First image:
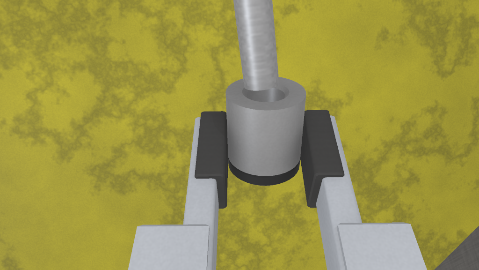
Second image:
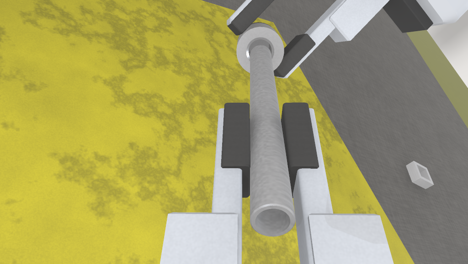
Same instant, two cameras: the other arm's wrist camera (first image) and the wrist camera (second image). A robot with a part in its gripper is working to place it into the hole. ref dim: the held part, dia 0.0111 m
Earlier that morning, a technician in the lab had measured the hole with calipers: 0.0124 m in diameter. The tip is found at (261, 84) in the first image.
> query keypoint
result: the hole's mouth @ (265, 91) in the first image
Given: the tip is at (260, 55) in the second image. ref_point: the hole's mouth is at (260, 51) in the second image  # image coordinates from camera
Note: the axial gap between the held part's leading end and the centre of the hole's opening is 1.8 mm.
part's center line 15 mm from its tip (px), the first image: (256, 36)
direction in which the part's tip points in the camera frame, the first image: [0.13, 0.90, 0.41]
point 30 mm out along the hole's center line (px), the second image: (262, 62)
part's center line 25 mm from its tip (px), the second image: (261, 73)
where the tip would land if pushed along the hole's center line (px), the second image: (260, 54)
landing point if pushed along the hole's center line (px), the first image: (261, 90)
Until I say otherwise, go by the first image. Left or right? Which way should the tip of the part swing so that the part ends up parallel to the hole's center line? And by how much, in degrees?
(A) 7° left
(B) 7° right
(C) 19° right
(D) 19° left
A
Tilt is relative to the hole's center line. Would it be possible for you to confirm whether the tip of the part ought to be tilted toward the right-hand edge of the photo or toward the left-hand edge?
It ought to be tilted toward the left-hand edge.
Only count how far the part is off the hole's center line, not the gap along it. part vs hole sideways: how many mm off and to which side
1.3 mm, left
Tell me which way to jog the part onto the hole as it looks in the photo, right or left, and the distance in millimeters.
Right, 1.3 millimeters
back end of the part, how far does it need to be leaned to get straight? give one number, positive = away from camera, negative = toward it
-7°
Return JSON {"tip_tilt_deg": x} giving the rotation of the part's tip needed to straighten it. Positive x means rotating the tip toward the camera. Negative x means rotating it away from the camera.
{"tip_tilt_deg": -7}
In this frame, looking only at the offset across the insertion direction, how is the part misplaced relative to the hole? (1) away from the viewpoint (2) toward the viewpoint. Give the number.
1
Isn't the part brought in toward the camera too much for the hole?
No
